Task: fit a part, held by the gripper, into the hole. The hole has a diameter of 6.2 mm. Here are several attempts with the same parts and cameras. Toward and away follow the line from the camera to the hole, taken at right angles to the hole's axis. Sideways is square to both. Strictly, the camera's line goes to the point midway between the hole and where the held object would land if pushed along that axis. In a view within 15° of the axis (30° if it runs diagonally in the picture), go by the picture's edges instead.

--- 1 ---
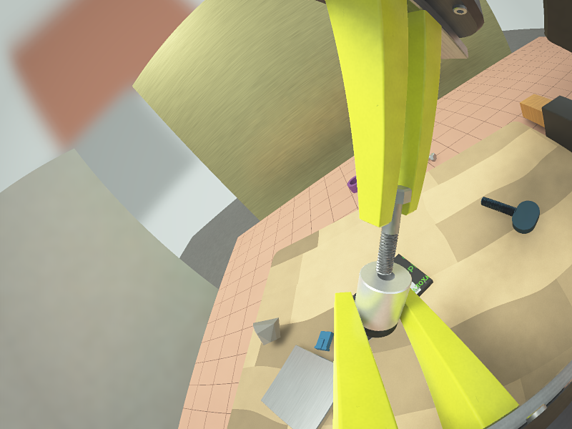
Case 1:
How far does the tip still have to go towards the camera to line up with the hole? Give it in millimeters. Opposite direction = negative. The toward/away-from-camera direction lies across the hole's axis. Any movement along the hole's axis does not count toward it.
+1.4
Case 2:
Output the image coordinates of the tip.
(383, 271)
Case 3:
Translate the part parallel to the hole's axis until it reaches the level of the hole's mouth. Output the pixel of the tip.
(383, 272)

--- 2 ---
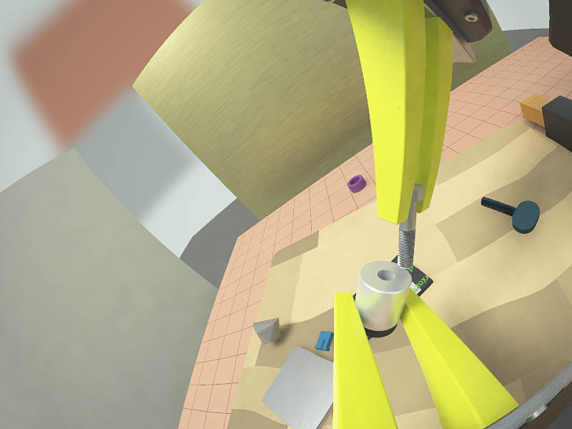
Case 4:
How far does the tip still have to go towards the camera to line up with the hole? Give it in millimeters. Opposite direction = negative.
+7.9
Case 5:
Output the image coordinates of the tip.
(404, 264)
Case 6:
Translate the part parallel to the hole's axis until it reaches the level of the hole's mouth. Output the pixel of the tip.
(404, 266)

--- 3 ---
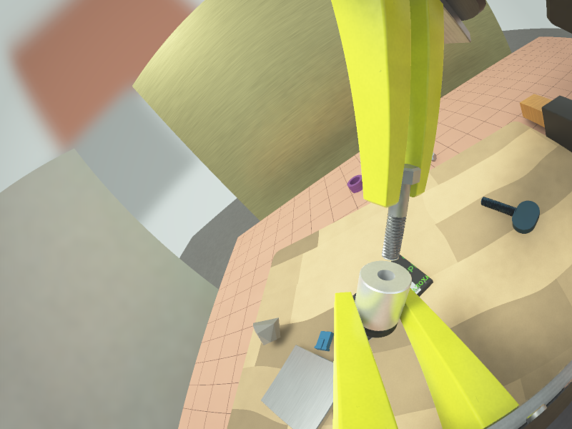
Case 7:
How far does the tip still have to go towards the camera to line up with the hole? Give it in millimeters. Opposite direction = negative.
0.0
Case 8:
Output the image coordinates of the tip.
(390, 256)
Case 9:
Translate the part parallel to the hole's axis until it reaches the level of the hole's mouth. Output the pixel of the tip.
(386, 275)

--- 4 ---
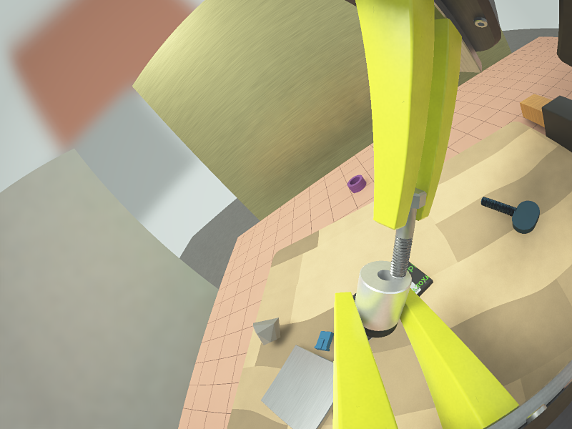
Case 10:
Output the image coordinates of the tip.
(397, 274)
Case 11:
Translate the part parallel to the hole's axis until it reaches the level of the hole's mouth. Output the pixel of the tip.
(397, 274)

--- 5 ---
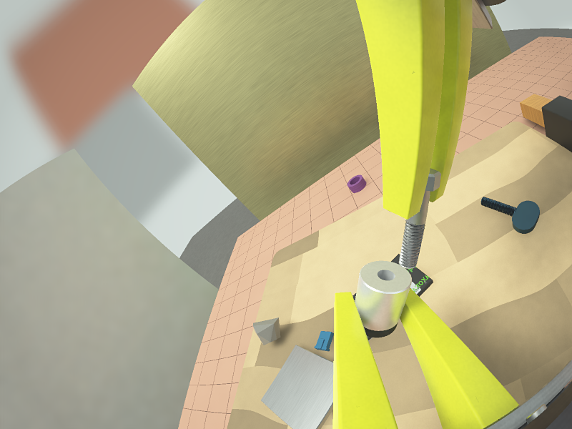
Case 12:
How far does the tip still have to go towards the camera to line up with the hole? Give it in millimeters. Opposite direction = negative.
-2.5
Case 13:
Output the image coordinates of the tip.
(407, 263)
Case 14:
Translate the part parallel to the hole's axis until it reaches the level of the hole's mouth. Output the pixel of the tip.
(402, 283)

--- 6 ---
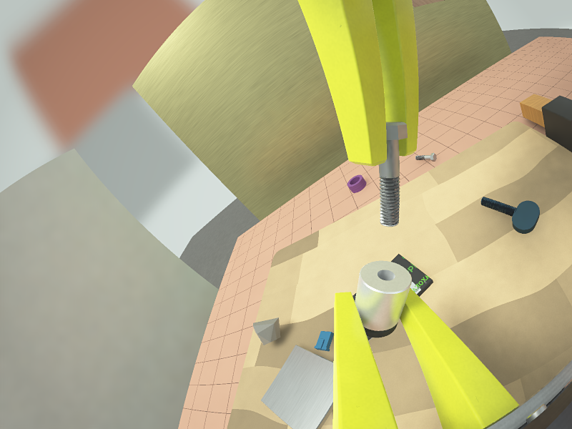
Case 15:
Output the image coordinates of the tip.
(389, 222)
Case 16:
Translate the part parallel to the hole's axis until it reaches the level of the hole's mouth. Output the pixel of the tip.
(380, 274)

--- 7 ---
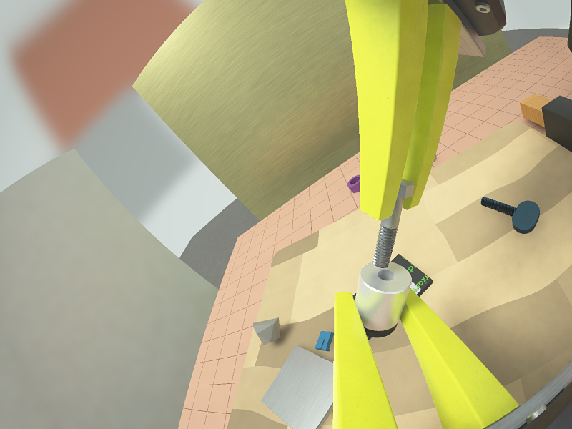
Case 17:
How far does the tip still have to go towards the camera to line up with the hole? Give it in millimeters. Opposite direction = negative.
+1.4
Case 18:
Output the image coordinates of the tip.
(380, 265)
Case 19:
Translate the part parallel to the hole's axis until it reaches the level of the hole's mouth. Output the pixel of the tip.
(378, 271)

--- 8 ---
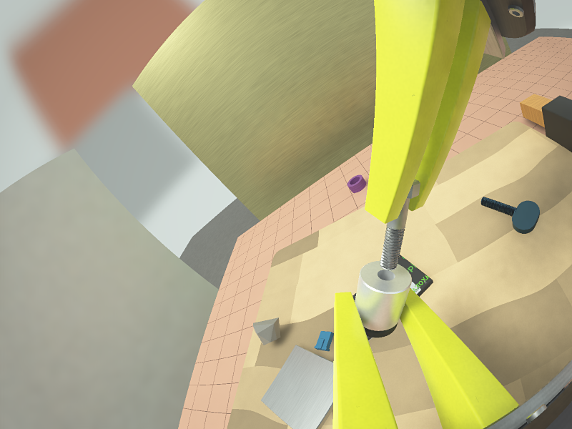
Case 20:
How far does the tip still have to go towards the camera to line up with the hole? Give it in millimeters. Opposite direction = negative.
0.0
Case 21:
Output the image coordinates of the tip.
(388, 265)
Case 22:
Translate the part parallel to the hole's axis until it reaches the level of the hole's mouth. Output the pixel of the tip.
(386, 275)
